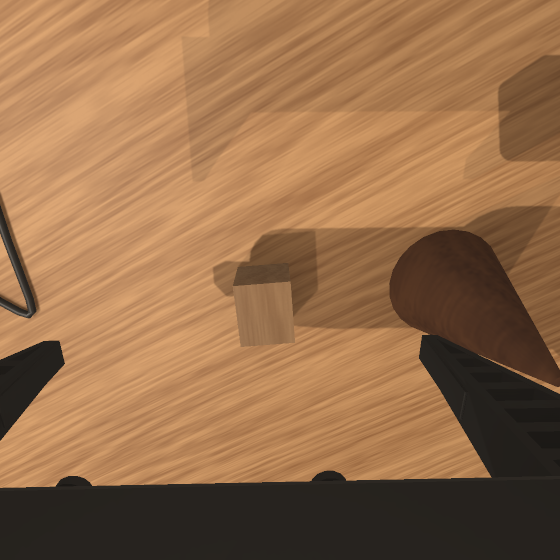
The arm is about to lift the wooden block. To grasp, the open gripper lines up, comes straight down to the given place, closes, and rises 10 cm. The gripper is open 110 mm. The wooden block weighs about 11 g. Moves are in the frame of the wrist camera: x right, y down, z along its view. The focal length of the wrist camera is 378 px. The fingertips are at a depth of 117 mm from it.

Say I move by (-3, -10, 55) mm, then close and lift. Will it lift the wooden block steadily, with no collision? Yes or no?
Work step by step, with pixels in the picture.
Open fingertips: (126, 307) and (368, 303)
Their height above the table: 18 mm
Way in: clear.
The fingers overlap it by 7 mm from their tips.
Width at the pads: 24 mm
Once gripped, the pads press on it head-on.
Weight: about 11 g
Center of mass: (265, 303), 2 mm horizontally from the middle of where it's gripped
The pads can hold that.
Answer: Yes

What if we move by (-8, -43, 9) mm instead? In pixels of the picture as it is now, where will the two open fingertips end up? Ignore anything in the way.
(55, 215) and (387, 212)

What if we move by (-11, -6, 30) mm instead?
(79, 320) and (363, 316)

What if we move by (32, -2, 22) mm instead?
(184, 336) and (483, 331)
